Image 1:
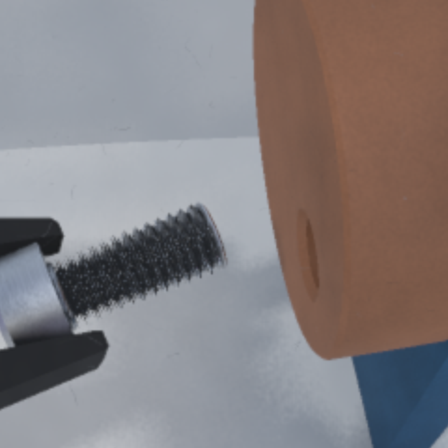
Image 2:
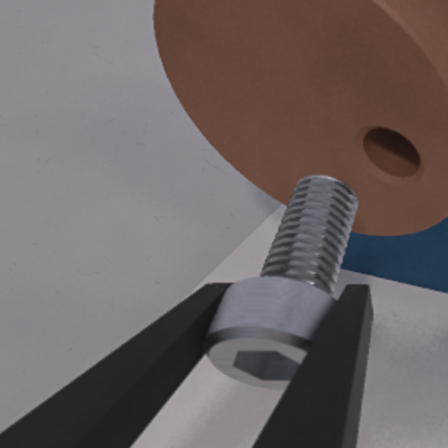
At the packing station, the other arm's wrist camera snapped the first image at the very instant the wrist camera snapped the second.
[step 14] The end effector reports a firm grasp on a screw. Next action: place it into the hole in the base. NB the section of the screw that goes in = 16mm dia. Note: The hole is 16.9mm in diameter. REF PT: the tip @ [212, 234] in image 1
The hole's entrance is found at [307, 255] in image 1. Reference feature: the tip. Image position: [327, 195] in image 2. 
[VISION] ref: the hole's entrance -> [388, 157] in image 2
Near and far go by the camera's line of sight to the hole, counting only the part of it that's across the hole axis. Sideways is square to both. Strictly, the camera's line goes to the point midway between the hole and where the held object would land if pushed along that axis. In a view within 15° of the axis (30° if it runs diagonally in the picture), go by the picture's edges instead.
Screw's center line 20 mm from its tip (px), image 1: [126, 269]
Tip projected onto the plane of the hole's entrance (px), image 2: [361, 151]
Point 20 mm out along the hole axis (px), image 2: [355, 205]

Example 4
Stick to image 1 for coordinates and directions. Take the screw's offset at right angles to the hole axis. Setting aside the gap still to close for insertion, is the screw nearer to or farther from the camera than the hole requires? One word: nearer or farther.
farther

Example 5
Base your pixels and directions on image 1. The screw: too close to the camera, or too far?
Too far

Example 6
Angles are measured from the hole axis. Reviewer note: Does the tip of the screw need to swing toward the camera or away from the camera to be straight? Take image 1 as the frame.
The tip needs to swing 6.0° toward the camera.

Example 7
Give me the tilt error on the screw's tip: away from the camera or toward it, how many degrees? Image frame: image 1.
Away from the camera, 6.0°
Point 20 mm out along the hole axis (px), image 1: [214, 268]

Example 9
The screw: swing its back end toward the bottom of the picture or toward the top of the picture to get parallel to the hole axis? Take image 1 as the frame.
Up
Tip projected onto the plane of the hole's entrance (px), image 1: [299, 223]
